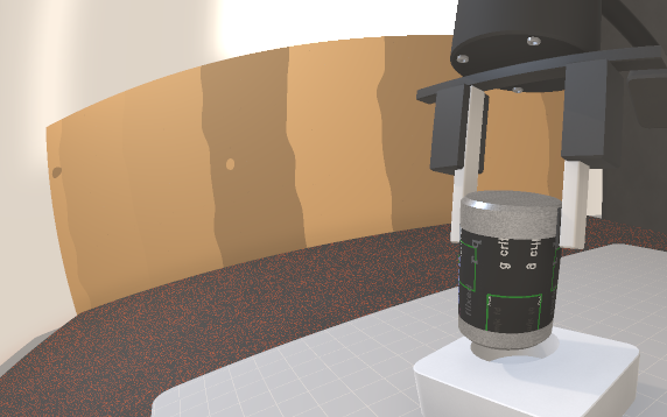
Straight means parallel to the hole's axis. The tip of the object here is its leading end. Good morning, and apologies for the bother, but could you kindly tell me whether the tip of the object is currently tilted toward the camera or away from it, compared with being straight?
Away
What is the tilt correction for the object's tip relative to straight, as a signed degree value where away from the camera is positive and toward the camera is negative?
-4°
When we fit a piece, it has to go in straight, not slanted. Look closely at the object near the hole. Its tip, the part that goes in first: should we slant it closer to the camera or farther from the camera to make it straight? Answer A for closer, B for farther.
A
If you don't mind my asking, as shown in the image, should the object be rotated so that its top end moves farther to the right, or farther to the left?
Its top end should move 6° farther to the left.
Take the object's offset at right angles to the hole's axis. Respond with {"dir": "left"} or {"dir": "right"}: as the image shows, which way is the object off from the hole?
{"dir": "left"}
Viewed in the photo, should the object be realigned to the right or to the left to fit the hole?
Right
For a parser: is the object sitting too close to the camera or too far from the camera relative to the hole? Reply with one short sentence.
It is too close to the camera.
